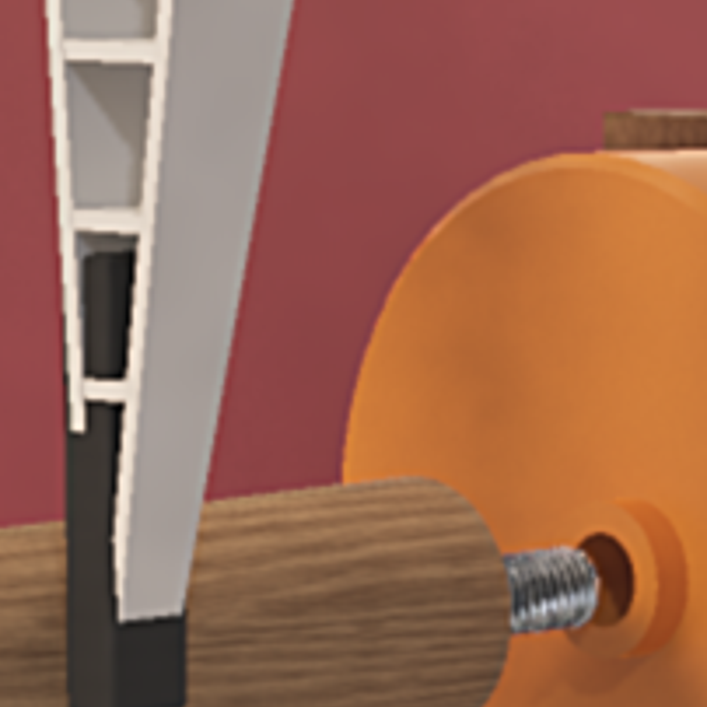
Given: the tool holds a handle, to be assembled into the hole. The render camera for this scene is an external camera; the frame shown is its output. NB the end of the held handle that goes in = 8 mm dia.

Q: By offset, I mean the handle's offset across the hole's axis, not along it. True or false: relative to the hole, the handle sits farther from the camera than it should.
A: True

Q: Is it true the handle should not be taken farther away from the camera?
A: Yes
